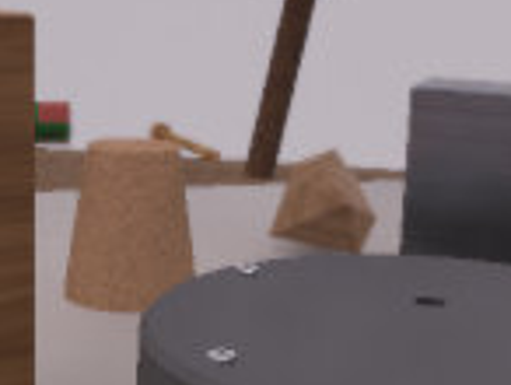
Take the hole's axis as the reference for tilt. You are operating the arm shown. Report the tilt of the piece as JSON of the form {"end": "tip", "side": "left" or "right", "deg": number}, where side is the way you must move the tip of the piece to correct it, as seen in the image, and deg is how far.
{"end": "tip", "side": "right", "deg": 11}
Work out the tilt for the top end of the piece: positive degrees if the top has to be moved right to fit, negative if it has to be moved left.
-11°
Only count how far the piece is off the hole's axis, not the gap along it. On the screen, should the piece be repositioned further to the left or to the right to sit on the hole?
It should be repositioned further to the right.
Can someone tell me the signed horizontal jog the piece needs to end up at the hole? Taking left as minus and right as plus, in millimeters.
+33 mm
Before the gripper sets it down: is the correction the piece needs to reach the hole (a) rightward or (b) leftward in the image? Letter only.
a
